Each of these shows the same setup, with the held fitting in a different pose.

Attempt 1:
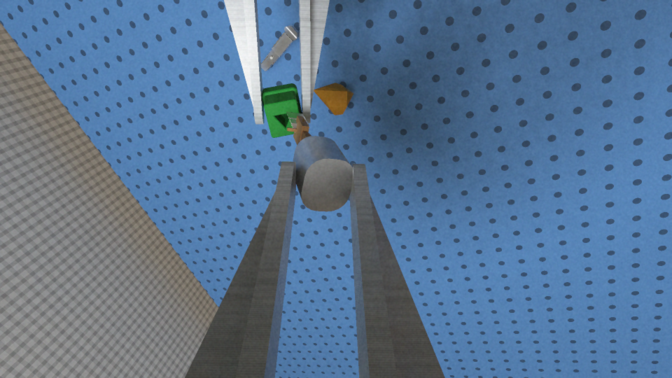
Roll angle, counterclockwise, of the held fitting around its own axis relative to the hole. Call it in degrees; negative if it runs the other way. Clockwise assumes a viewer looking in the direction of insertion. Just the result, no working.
-22

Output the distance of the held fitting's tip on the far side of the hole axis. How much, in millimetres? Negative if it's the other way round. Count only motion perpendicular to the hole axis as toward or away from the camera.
-1.0

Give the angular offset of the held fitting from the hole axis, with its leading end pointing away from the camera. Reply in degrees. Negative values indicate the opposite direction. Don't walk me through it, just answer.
1

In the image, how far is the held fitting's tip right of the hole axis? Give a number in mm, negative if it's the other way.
4.9

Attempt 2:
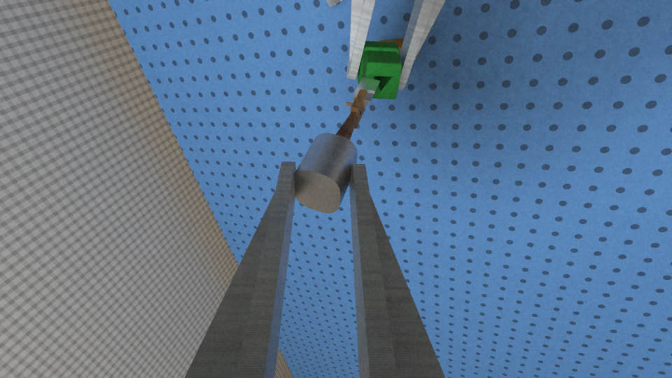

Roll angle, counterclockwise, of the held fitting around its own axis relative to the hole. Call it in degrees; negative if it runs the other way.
0

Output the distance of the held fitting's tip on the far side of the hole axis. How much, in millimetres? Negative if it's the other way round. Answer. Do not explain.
-2.3

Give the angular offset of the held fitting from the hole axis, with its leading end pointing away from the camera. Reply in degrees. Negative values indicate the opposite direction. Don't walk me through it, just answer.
0

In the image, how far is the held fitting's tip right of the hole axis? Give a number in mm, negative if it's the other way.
-5.1

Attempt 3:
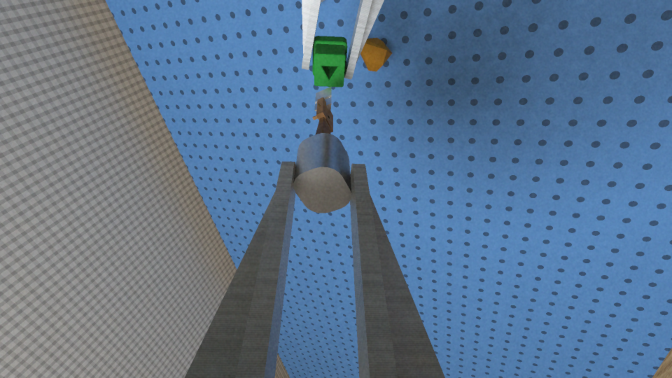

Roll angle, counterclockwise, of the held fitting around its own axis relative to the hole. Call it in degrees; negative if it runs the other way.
27

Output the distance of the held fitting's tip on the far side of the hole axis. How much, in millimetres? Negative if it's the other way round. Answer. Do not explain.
1.0

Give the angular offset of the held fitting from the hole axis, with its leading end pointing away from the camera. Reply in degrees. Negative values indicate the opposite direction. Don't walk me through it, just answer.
0

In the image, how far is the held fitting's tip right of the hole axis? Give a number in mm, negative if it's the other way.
-1.6

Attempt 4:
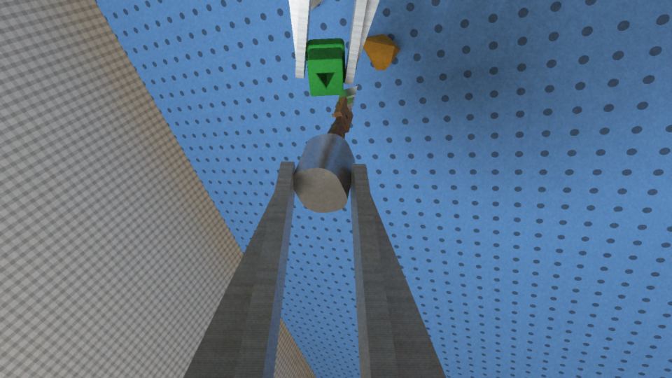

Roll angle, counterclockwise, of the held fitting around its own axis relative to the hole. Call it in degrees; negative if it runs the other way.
19

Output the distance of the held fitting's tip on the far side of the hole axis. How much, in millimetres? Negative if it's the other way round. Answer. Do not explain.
6.4

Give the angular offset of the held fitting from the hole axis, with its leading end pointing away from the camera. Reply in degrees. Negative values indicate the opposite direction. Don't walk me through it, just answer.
-1

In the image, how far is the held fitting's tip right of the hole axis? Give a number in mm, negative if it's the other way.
11.7

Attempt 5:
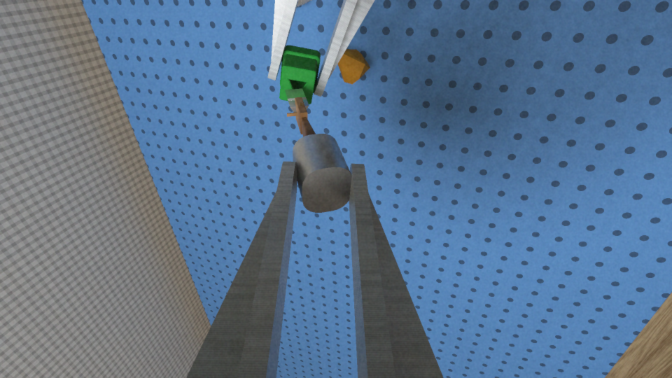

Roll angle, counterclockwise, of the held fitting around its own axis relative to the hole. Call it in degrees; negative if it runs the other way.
9

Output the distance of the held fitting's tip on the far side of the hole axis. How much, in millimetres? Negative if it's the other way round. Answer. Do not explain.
1.3

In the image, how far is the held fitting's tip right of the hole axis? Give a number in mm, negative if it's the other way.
-1.0

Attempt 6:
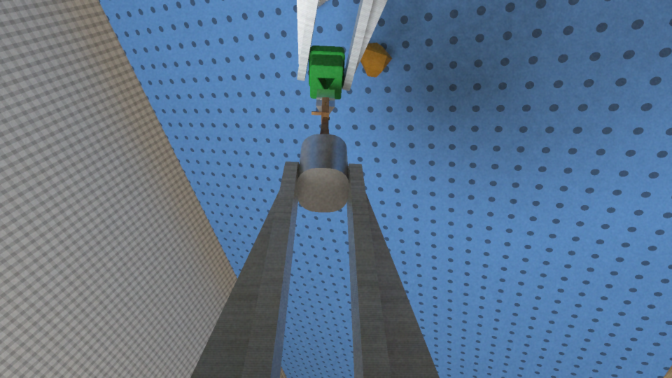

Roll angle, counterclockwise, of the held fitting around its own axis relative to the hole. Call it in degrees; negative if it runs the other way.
0

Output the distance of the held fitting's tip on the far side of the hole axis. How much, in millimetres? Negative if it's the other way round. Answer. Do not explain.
0.0

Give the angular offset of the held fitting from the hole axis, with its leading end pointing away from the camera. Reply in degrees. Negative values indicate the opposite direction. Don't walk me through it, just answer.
0

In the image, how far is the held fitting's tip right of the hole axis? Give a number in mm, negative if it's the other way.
0.0

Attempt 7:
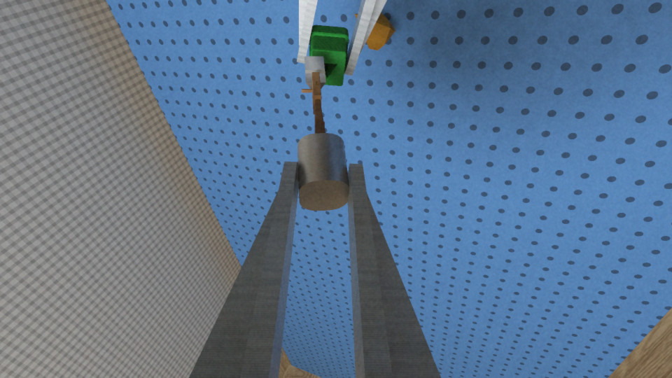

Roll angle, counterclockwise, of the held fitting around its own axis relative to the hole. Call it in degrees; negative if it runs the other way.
2

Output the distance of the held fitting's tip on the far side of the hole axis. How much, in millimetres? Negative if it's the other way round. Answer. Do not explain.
-7.7

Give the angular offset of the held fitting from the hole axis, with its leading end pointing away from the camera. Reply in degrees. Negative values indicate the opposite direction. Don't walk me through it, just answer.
-10

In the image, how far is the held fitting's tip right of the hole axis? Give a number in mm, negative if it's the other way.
-6.6

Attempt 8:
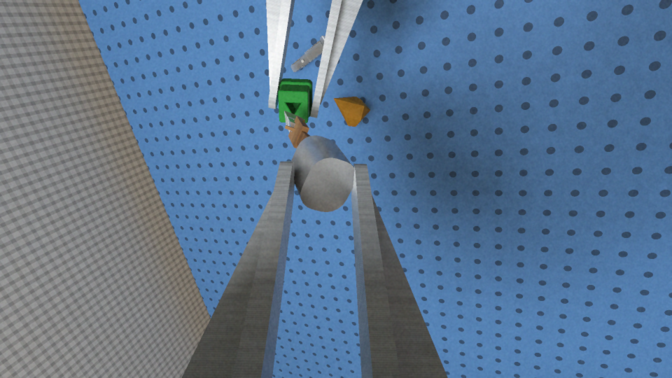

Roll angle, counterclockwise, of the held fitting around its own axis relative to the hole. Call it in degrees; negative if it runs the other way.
-24

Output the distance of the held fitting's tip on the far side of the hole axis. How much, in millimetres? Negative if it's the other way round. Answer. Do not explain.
-1.5
